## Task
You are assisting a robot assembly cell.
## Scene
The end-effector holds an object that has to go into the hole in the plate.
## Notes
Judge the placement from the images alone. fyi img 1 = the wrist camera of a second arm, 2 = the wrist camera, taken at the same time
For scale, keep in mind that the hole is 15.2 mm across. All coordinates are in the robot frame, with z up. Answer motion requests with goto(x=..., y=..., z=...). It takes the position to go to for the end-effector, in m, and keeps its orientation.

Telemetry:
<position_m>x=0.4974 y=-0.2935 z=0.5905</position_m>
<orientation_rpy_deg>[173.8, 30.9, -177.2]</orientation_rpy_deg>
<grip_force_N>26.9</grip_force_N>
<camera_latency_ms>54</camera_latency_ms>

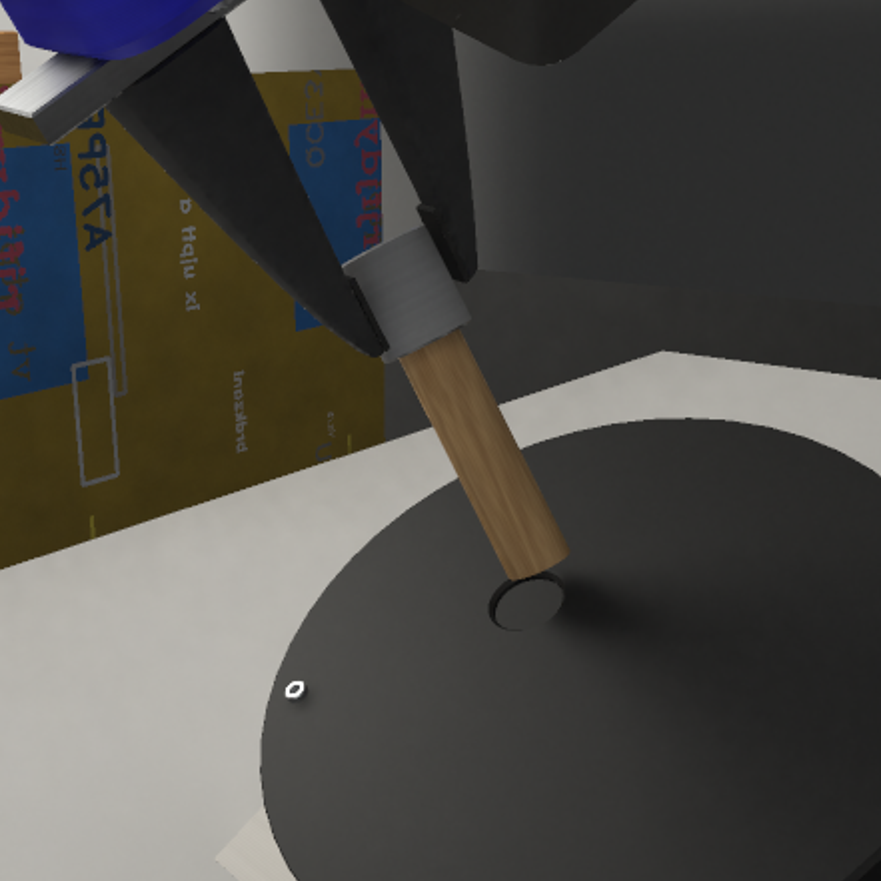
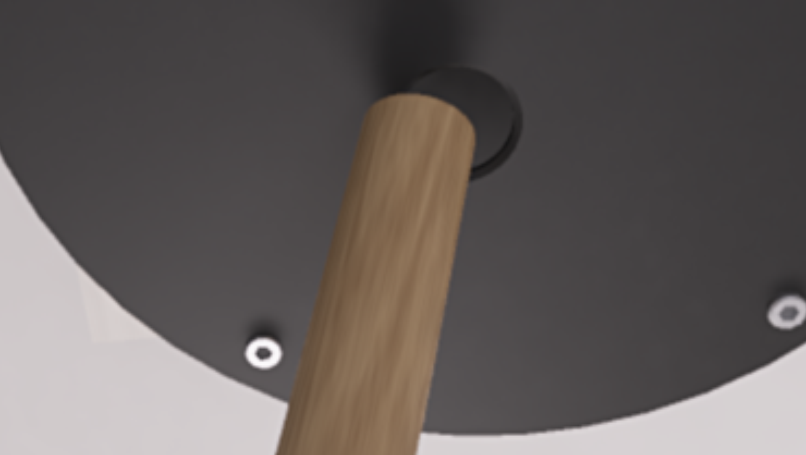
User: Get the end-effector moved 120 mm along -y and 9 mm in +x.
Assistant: goto(x=0.5064, y=-0.4135, z=0.5905)
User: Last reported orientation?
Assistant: [173.8, 30.9, -177.2]
